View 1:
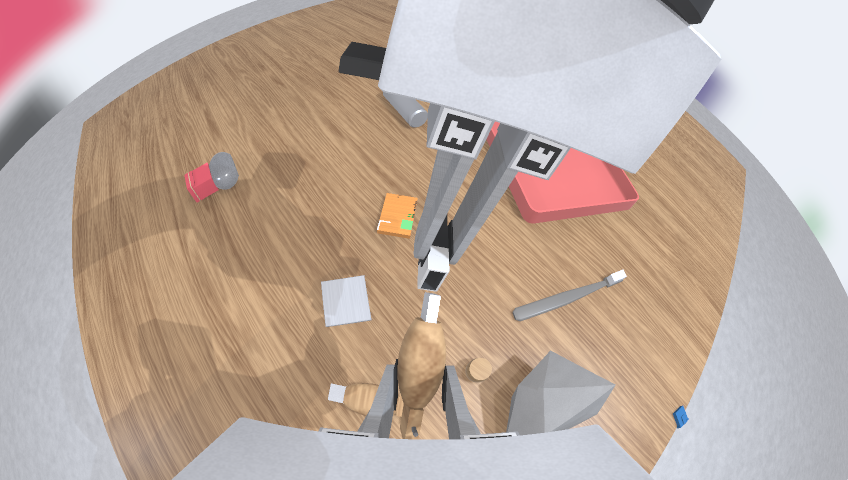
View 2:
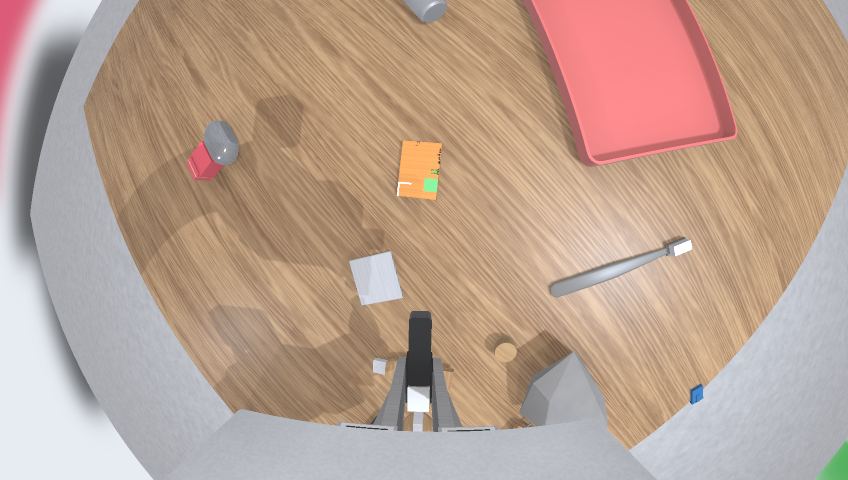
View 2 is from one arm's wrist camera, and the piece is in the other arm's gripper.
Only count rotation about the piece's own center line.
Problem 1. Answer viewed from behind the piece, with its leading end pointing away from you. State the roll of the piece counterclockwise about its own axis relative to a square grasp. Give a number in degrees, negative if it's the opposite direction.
-10

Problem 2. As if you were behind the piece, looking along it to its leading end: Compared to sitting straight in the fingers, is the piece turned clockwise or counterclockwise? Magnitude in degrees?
10° clockwise

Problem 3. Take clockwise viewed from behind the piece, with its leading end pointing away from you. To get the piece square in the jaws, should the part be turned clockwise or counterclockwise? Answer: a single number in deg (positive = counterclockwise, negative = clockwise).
+10
